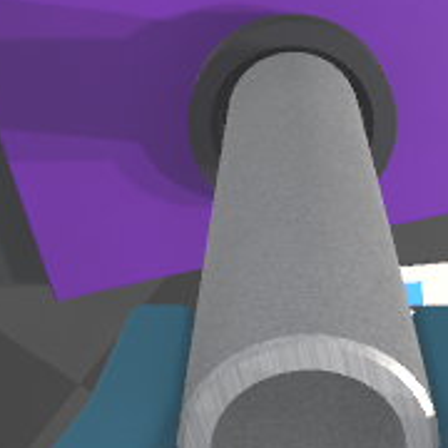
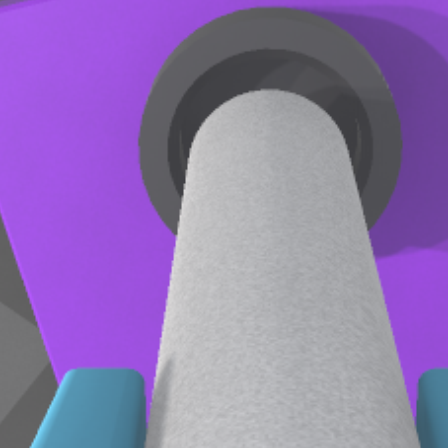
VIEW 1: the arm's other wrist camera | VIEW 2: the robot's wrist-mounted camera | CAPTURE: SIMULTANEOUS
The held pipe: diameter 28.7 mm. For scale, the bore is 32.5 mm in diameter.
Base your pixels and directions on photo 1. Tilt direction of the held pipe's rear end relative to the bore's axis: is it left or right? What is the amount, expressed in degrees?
0 degrees

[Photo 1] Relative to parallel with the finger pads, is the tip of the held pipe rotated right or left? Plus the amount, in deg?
0 degrees

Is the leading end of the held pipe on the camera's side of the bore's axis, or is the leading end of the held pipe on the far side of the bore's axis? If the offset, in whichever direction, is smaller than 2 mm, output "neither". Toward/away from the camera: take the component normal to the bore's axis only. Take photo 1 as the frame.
Camera's side

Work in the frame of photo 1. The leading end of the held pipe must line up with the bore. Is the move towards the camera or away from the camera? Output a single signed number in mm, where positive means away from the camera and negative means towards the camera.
+3

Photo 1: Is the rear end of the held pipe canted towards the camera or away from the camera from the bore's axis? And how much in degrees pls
0 degrees
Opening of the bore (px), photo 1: (292, 125)
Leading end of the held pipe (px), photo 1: (293, 115)
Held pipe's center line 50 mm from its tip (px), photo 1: (297, 194)
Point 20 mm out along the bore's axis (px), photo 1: (293, 153)
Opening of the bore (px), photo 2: (270, 151)
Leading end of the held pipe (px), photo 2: (268, 169)
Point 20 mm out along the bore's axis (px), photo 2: (271, 186)
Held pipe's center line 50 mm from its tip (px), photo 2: (273, 270)
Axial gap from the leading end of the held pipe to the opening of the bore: 1 mm
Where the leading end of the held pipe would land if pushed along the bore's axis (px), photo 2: (268, 167)
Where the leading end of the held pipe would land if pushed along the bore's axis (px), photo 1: (293, 113)
